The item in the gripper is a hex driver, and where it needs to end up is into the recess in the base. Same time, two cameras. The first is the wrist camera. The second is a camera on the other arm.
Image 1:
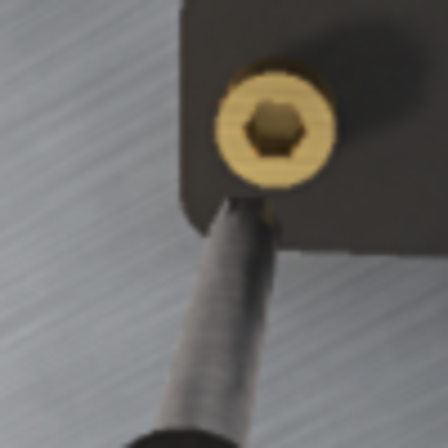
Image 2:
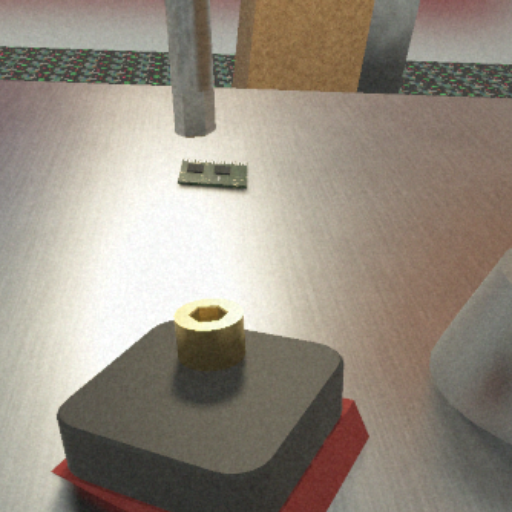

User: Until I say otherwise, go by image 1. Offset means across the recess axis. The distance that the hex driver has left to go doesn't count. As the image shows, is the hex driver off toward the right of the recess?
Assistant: No
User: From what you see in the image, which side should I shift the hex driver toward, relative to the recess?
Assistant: The right
